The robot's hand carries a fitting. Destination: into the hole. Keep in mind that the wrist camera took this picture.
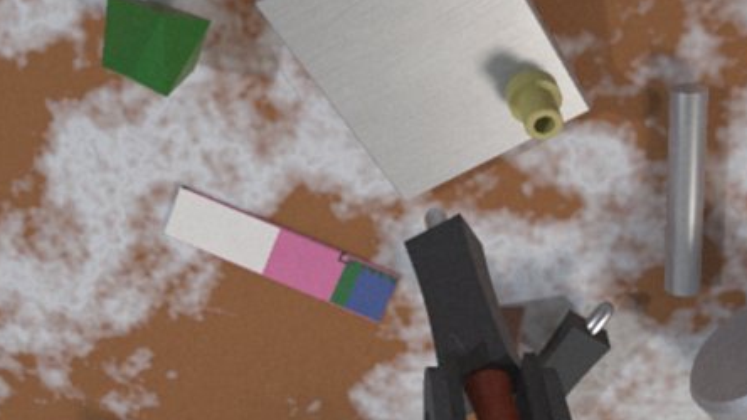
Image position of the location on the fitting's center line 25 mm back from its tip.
(461, 301)
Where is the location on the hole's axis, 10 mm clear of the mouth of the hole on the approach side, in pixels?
(553, 148)
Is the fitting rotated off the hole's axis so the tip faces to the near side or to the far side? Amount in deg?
2° to the near side
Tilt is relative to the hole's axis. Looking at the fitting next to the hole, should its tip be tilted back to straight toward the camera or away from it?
Its tip should be tilted back away from the camera.
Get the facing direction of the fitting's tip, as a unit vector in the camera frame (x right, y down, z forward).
[-0.07, -0.58, 0.81]
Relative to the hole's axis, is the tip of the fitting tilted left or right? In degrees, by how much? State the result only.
4° left
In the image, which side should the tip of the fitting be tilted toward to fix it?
Right
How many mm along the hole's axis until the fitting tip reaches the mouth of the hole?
45 mm
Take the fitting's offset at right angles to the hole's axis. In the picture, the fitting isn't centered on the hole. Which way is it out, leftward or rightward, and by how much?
Leftward, 28 mm
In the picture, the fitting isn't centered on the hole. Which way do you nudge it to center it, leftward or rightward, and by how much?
Rightward, 28 mm
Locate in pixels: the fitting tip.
(433, 212)
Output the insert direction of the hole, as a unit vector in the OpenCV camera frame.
[0.01, -0.57, 0.82]
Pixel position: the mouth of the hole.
(544, 125)
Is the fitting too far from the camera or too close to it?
Too close to the camera, by 19 mm.
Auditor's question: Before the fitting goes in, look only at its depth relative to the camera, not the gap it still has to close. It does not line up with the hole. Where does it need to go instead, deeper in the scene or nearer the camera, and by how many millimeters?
Deeper in the scene, 19 mm
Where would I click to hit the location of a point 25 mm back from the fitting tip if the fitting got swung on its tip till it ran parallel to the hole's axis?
(449, 300)
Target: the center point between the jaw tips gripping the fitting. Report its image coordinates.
(485, 378)
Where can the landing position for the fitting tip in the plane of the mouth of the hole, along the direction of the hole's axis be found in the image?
(411, 93)
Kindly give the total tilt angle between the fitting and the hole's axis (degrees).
5
